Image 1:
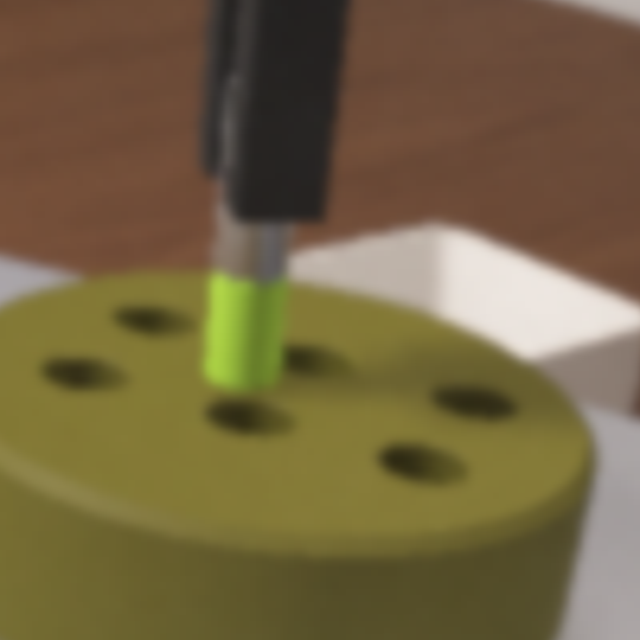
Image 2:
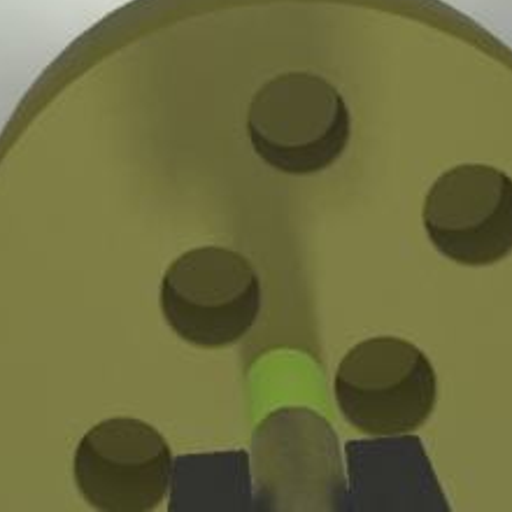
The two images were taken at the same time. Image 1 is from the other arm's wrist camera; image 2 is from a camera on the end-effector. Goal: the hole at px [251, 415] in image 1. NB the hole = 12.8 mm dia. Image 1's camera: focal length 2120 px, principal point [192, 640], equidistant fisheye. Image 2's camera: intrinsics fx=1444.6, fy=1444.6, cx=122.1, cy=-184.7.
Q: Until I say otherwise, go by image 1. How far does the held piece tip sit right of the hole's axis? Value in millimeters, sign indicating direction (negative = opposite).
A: -2
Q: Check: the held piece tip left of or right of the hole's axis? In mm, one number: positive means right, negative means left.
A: -2
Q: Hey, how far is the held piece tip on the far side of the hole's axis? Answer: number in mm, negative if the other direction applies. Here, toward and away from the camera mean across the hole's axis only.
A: 13
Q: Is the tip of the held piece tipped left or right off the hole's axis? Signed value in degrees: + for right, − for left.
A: 2
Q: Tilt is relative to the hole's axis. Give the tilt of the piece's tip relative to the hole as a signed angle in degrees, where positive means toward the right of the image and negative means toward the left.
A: +2°
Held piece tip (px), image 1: [241, 376]
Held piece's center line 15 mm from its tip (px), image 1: [250, 278]
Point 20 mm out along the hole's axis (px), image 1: [268, 279]
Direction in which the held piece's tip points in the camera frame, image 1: [-0.07, 0.86, 0.50]
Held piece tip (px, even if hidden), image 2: [285, 386]
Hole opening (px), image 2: [385, 387]
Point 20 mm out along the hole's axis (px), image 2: [408, 459]
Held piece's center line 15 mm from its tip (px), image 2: [293, 443]
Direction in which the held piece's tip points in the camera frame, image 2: [0.05, -0.05, 1.00]
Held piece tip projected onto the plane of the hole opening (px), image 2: [285, 385]
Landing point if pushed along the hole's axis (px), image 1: [241, 378]
